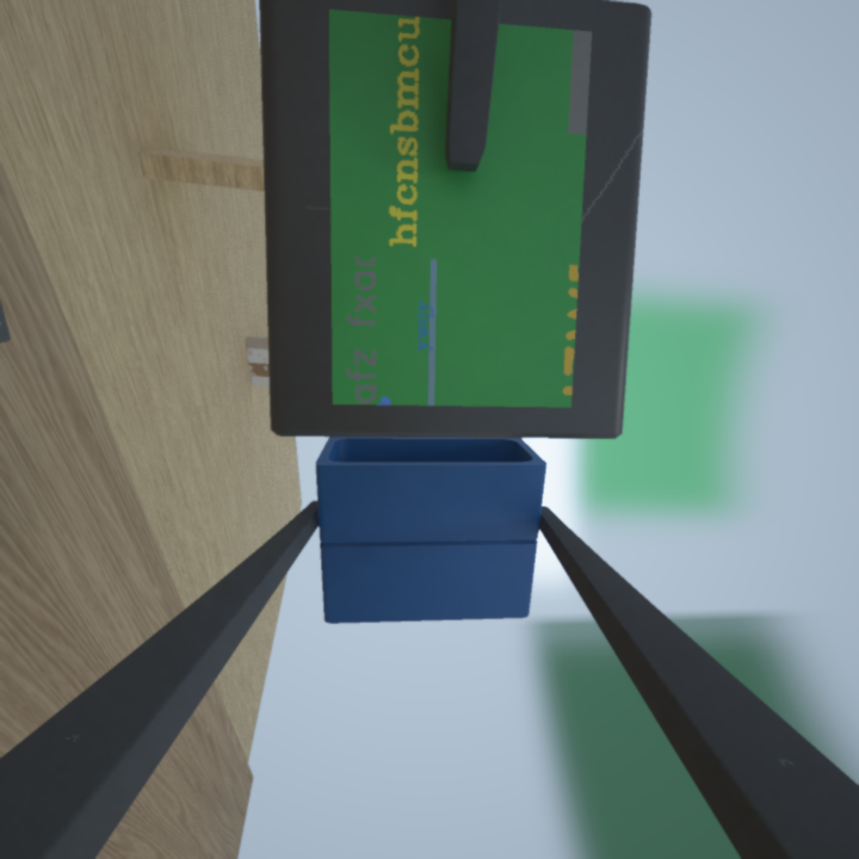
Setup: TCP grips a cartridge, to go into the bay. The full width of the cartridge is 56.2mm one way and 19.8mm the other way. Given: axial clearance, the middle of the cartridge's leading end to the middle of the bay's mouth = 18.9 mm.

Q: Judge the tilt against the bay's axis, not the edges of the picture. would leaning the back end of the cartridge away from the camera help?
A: no

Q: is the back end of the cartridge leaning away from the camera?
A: yes

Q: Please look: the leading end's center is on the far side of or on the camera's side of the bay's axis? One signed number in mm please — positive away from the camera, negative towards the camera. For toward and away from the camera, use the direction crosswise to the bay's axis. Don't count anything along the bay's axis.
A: -48.1

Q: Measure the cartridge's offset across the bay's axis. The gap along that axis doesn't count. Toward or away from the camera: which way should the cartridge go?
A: Away from the camera

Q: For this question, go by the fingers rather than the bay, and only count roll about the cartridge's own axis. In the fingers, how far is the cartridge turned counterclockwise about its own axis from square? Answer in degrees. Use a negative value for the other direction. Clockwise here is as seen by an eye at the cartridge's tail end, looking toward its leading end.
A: 0
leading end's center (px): (445, 432)
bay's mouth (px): (430, 449)
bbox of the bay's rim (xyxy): [325, 438, 537, 462]
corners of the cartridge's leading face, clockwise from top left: (273, 436), (300, 427), (572, 429), (621, 439)
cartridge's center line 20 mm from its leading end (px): (448, 316)
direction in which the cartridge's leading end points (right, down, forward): [-0.02, 0.99, 0.11]
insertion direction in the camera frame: [-0.03, 0.96, 0.29]
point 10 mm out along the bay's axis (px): (430, 417)
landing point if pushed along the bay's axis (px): (441, 528)
